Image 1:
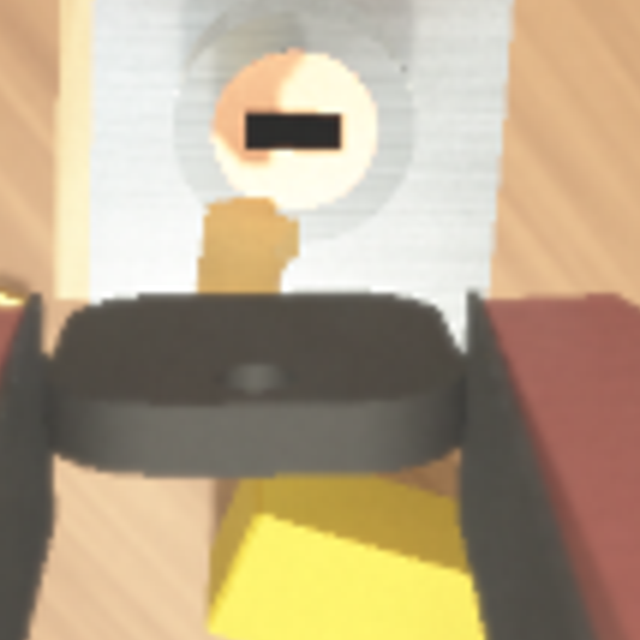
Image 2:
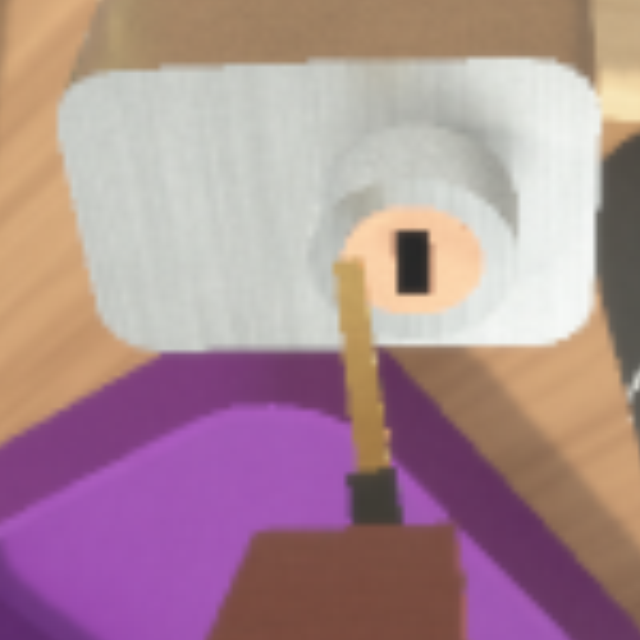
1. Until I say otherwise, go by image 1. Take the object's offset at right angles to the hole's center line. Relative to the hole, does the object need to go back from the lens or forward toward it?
Forward toward the lens, 5 mm.
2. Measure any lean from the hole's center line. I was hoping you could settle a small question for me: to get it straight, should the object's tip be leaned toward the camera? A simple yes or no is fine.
Yes
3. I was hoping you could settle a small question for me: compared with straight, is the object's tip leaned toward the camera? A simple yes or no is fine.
No
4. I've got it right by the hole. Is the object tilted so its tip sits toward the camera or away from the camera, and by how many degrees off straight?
Tip away from the camera, 8°
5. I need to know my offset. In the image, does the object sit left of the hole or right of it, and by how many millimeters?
Left of it, 3 mm
